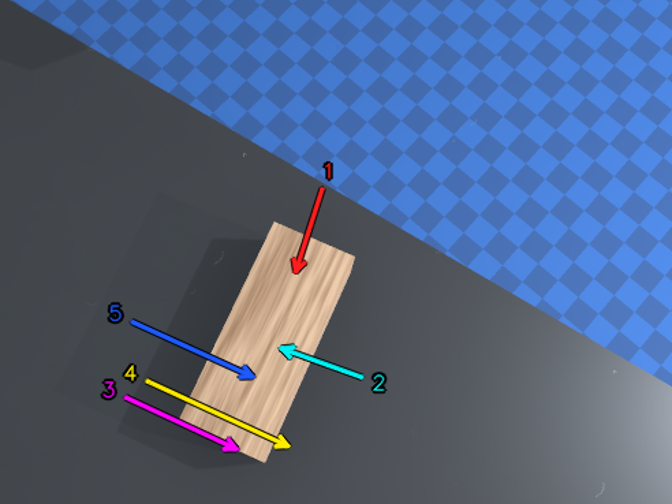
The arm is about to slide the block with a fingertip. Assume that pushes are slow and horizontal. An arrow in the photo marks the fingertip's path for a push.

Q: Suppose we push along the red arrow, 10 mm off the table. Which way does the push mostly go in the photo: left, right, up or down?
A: down

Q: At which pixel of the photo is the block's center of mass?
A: [269, 342]

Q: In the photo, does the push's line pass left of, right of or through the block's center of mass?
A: Through it

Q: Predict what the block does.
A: It slides along with almost no turn.
